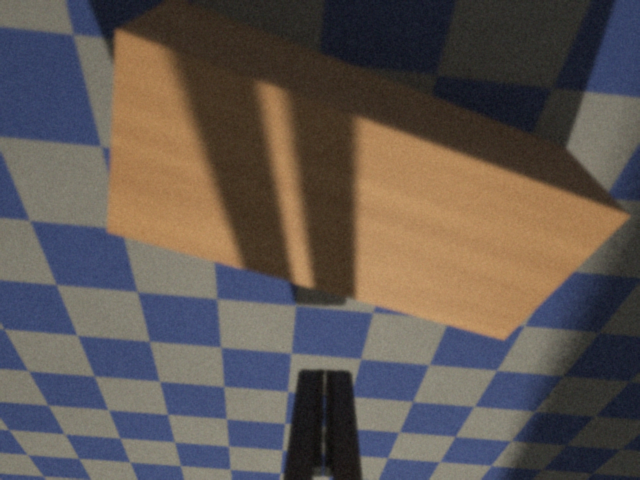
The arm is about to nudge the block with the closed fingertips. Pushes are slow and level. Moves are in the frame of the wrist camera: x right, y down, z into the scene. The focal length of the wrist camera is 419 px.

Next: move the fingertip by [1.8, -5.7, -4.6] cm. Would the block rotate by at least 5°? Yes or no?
Yes
